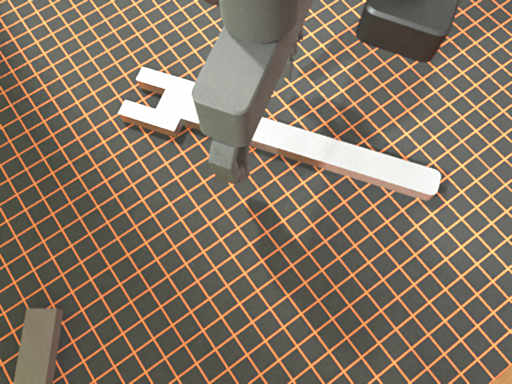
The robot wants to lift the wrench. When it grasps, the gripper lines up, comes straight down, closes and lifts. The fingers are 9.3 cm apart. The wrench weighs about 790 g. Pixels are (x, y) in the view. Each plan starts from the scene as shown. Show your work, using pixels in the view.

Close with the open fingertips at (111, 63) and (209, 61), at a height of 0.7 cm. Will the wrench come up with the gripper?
Way in: clear.
Between the pads: nothing. They close 0.4 cm to the side of it.
Answer: No.

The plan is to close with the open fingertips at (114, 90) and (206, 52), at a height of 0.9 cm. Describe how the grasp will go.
Way in: clear.
The fingers overlap it by 0.5 cm from their tips.
Width at the pads: 2.5 cm
Once gripped, the pads press on it about 20° from head-on.
Weight: about 790 g
Center of mass: (263, 134), 12.2 cm horizontally from the middle of where it's gripped
That's more twist than the pads can resist.
Answer: It swings in the fingers, since they grip too far from its center of mass.

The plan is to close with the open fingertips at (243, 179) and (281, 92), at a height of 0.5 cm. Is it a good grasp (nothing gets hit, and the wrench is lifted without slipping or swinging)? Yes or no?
Way in: clear.
The fingers overlap it by 0.8 cm from their tips.
Width at the pads: 2.3 cm
Once gripped, the pads press on it head-on.
Weight: about 790 g
Center of mass: (263, 134), 0.1 cm horizontally from the middle of where it's gripped
The pads can hold that.
Answer: Yes
